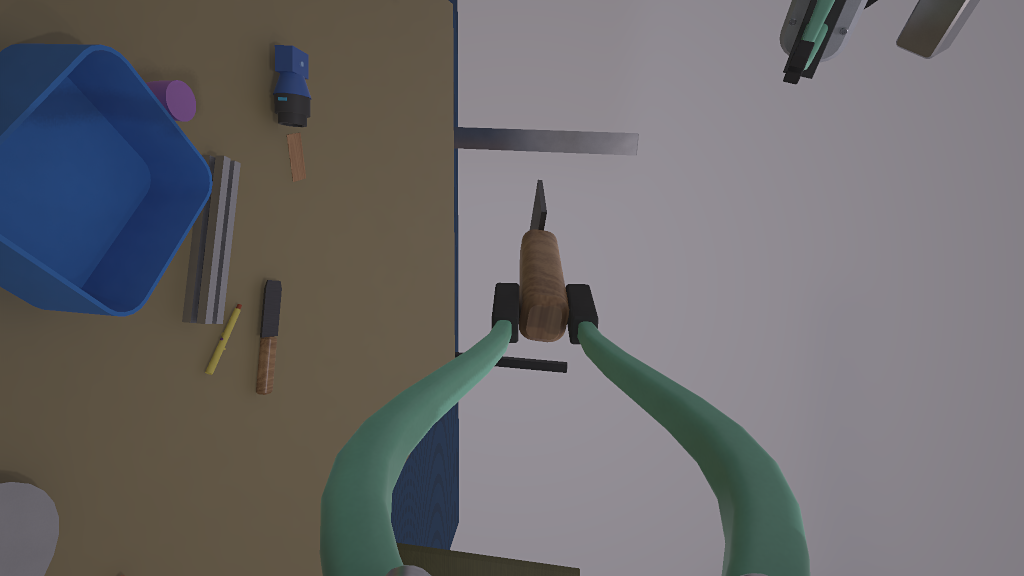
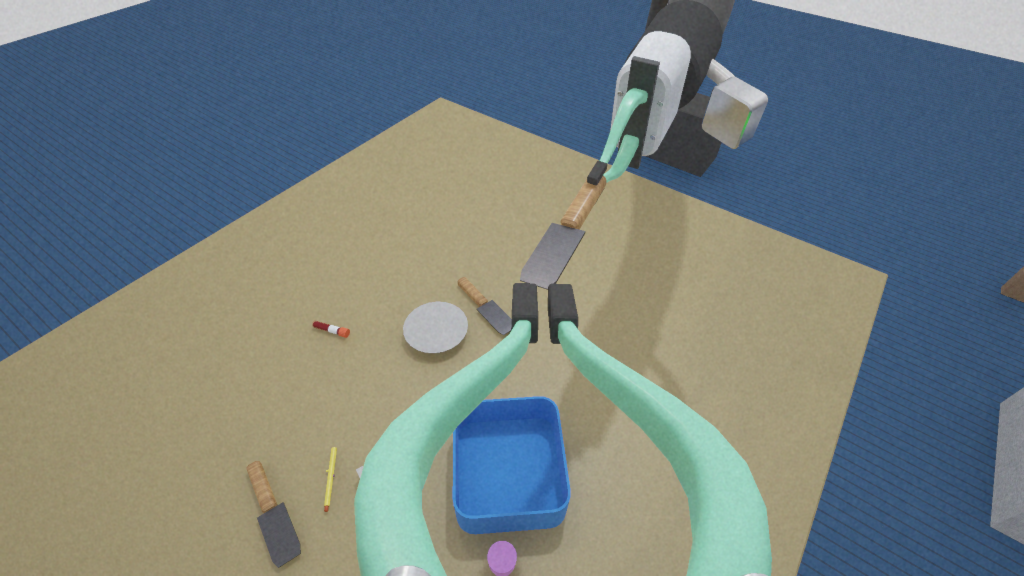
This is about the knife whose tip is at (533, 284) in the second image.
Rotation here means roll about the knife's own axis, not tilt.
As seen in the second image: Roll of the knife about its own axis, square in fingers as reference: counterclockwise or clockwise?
counterclockwise

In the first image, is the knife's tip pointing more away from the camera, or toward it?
away

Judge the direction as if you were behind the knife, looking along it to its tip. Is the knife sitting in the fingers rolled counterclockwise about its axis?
no

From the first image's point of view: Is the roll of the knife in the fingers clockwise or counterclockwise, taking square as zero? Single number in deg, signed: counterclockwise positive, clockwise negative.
-7
